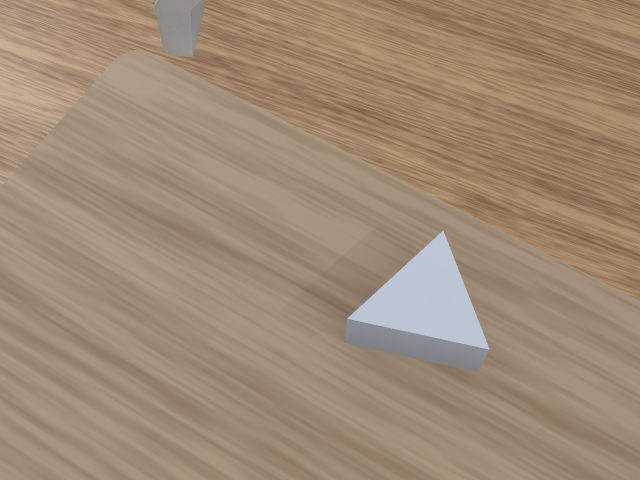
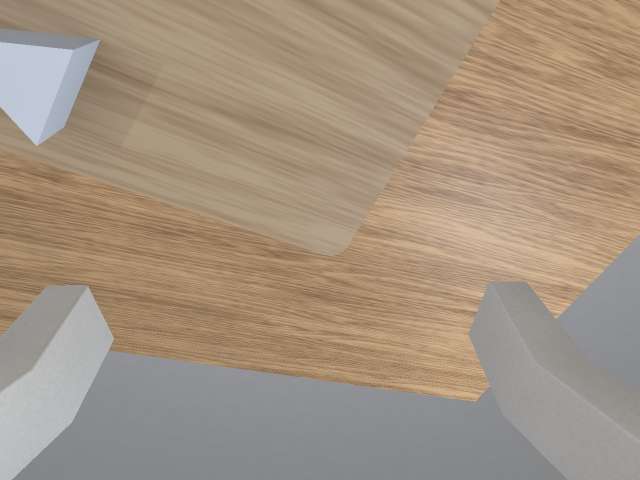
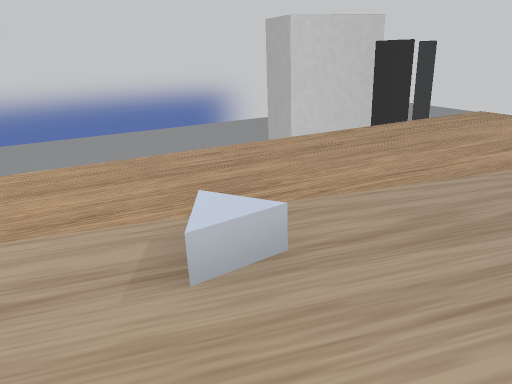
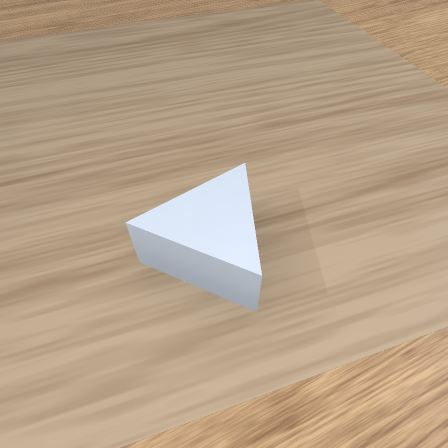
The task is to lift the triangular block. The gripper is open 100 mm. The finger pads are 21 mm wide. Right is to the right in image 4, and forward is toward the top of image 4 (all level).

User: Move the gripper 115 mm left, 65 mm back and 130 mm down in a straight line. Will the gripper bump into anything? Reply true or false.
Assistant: false
